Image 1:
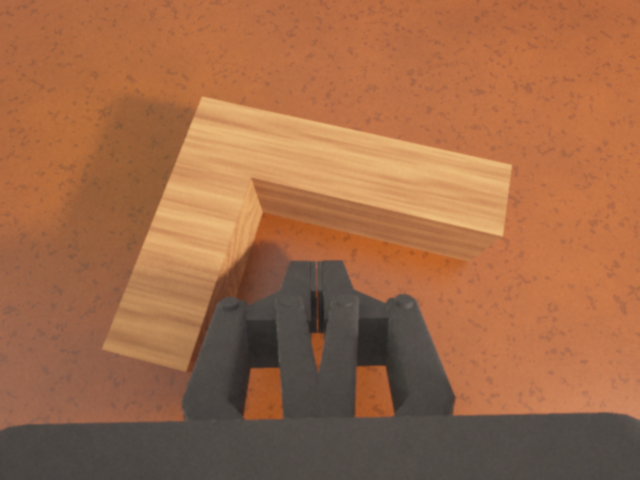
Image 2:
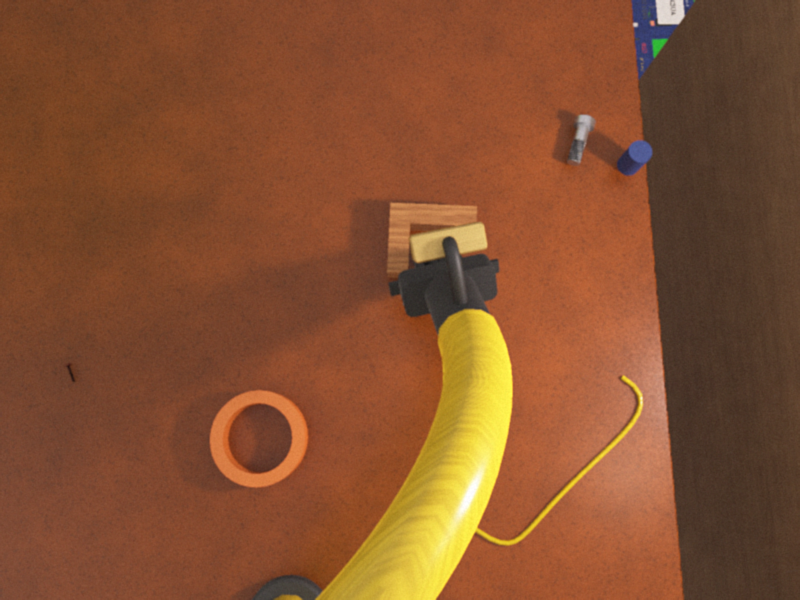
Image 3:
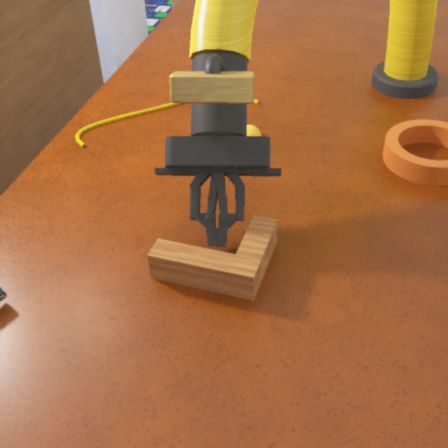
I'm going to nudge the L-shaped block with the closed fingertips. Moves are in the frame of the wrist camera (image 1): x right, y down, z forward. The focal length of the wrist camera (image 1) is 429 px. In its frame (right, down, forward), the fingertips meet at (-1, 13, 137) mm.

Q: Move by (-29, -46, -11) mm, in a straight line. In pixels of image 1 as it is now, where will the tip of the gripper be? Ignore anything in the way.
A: (216, 128)

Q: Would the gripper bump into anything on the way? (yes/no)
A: yes

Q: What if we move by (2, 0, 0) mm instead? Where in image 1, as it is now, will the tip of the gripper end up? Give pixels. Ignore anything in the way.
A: (323, 281)
